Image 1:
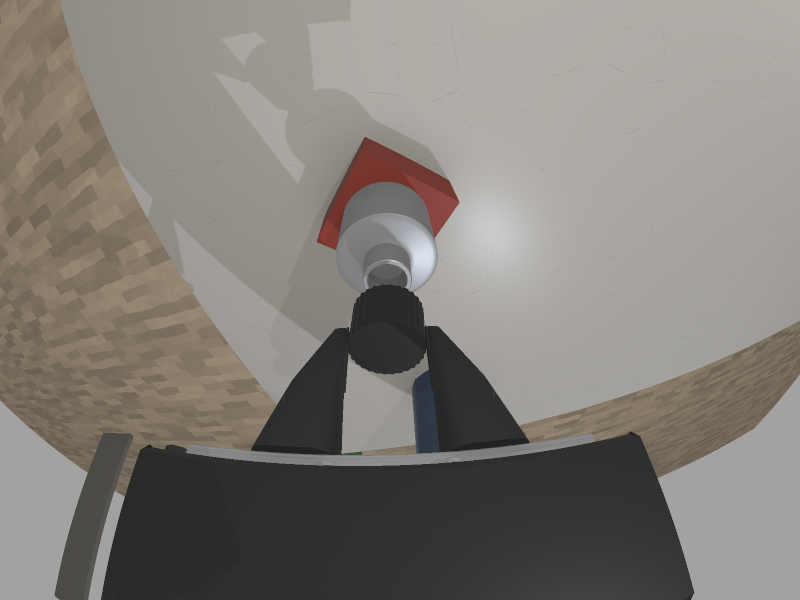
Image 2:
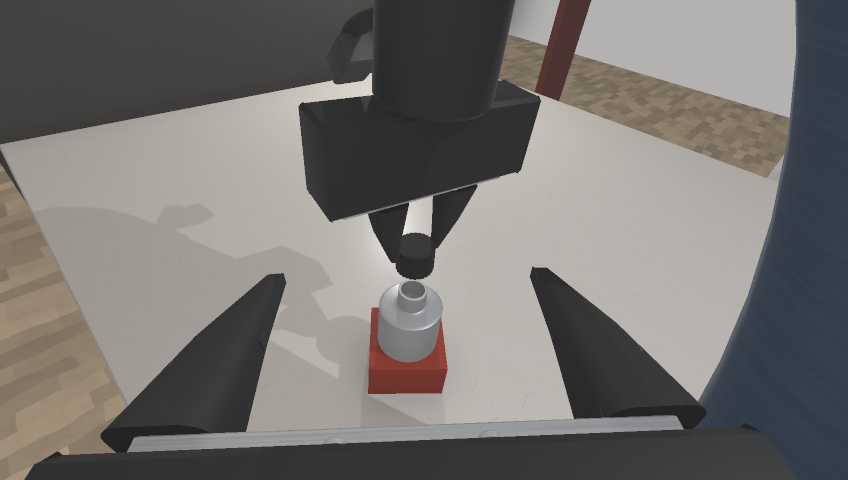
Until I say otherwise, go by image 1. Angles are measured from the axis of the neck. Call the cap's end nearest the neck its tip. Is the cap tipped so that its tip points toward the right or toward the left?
Its tip points toward the right.
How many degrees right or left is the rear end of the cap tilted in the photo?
3° left.
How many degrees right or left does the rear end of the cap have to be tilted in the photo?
3° right.
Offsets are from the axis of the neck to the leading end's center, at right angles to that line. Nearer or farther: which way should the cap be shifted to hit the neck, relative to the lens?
Farther
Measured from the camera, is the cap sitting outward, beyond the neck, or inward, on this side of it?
Inward
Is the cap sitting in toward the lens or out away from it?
in
